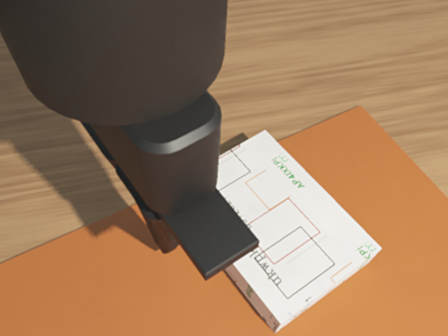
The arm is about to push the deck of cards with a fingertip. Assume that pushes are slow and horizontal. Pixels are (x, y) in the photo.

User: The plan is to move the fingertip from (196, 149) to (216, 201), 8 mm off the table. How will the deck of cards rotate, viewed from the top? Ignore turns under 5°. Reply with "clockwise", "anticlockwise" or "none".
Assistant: anticlockwise
